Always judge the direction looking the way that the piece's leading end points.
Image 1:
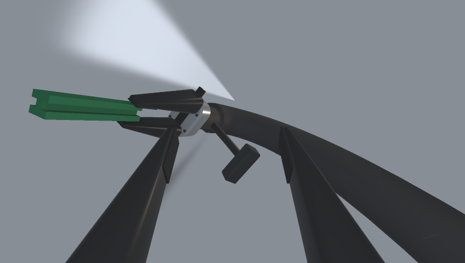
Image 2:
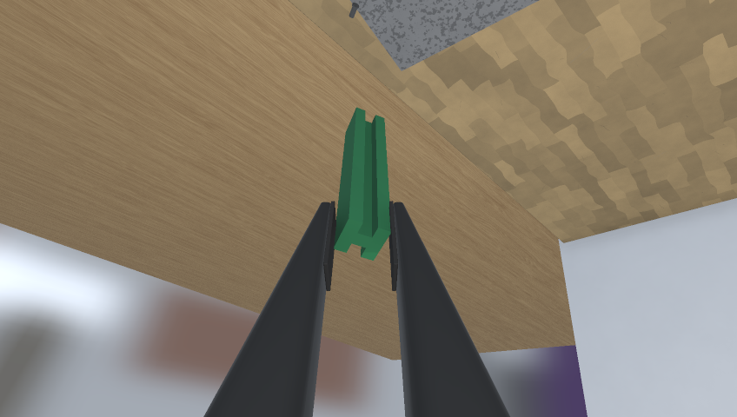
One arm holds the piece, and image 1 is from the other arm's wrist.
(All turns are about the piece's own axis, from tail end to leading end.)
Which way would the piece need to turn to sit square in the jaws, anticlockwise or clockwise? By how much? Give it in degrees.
23° anticlockwise
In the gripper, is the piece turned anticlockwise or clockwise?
clockwise
